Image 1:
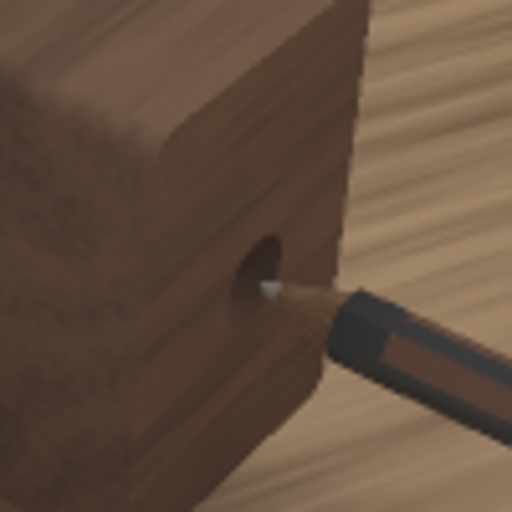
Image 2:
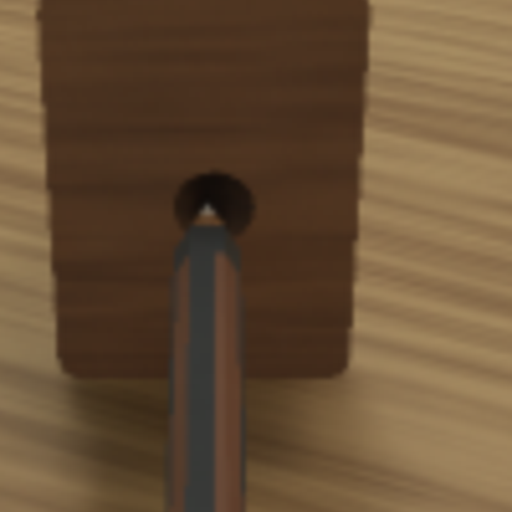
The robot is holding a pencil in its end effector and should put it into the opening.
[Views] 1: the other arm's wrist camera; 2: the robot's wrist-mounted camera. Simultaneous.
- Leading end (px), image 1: (260, 284)
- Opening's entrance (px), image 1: (254, 280)
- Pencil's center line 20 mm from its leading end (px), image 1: (413, 357)
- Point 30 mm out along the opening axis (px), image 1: (485, 388)
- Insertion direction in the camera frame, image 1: [-0.82, -0.36, 0.45]
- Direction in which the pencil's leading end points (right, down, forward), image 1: [-0.81, -0.36, 0.45]
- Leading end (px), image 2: (207, 209)
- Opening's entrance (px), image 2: (214, 208)
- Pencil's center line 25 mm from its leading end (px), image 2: (207, 308)
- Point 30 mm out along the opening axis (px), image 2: (215, 327)
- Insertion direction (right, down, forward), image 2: [0.00, -0.63, 0.77]
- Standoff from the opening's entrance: 0.0014 m
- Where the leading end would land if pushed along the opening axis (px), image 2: (207, 204)
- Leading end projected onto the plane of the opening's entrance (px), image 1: (250, 280)
